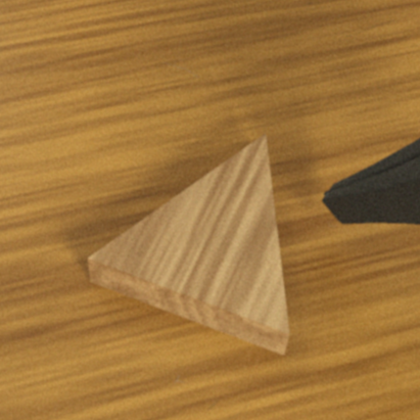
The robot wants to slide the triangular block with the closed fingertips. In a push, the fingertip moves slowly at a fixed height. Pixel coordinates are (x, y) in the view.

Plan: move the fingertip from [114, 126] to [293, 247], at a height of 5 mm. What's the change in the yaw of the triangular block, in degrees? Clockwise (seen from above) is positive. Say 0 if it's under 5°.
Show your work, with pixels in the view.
In the view, it goes mostly right.
The center of mass is at [213, 249].
The push's line passes above the center of mass.
Pushing right, above the center of mass, turns it clockwise.
Answer: 61
